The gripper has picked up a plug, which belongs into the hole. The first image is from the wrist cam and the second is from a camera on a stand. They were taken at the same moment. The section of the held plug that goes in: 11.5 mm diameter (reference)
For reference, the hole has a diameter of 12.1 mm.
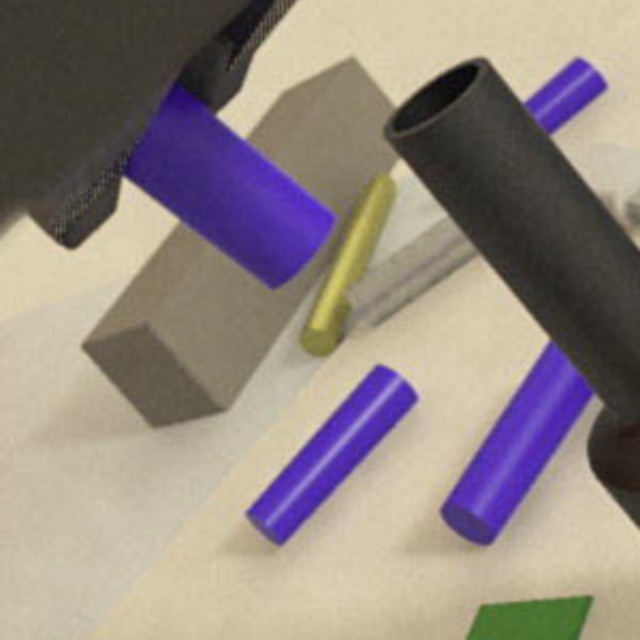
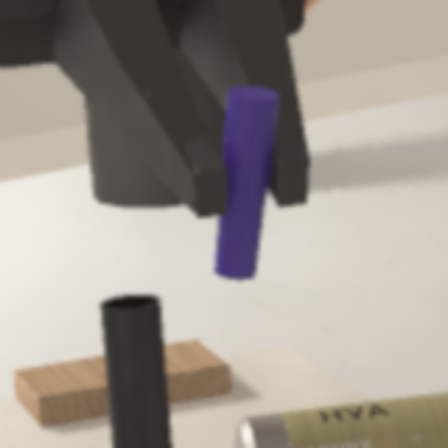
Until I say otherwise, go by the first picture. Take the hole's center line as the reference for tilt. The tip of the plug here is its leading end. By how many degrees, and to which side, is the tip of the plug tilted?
11° to the right
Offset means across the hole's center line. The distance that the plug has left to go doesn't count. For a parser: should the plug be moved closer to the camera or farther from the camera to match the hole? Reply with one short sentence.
It should be moved farther from the camera.
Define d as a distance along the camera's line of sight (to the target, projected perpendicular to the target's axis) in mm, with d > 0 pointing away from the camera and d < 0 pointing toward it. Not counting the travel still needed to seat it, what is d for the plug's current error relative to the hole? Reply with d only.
-18.9
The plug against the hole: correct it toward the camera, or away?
away
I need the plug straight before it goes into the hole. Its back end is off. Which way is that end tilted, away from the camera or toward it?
Away from the camera.
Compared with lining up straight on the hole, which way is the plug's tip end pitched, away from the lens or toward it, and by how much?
Toward the lens, 4°
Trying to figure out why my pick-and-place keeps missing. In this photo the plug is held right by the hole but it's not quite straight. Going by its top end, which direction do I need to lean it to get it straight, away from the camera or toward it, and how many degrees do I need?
Toward the camera, 4°
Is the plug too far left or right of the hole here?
left
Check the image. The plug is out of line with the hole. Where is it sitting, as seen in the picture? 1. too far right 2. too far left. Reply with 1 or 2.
2
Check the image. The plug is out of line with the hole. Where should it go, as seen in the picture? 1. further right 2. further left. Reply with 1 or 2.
1
